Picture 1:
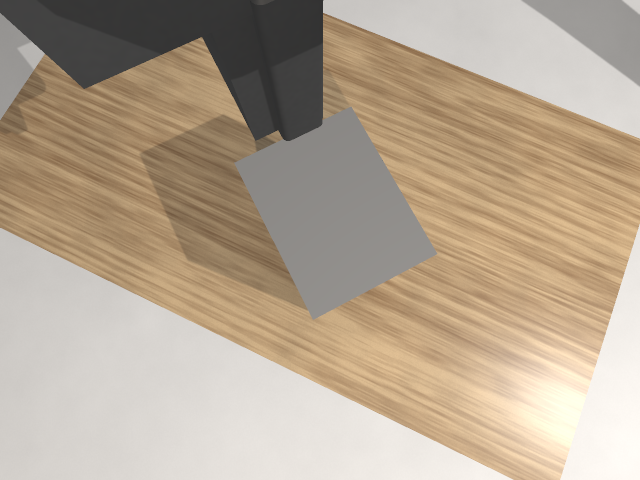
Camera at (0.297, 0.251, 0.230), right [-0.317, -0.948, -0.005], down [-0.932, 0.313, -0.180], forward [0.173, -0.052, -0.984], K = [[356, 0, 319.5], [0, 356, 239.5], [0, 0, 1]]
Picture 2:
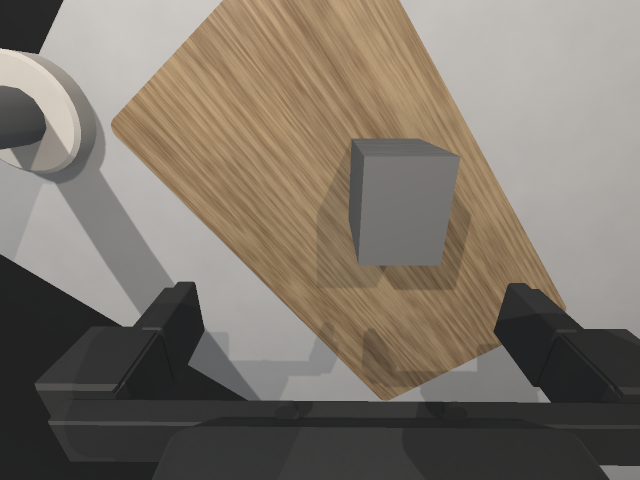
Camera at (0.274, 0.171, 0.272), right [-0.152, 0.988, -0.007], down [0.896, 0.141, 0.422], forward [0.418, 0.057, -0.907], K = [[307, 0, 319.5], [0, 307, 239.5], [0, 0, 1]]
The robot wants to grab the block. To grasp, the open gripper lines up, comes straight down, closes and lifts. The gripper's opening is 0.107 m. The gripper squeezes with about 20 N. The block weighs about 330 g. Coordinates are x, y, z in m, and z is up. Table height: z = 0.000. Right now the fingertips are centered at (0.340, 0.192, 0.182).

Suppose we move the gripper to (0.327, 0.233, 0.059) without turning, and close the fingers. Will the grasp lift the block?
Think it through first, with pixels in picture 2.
Open fingertips: (321, 191) and (471, 191)
Their height above the table: 0.059 m
Way in: clear.
The fingers overlap it by 0.029 m from their tips.
Width at the pads: 0.056 m
Once gripped, the pads press on it head-on.
Weight: about 330 g
Center of mass: (391, 195), 0.007 m horizontally from the middle of where it's gripped
The pads can hold that.
Answer: Yes.
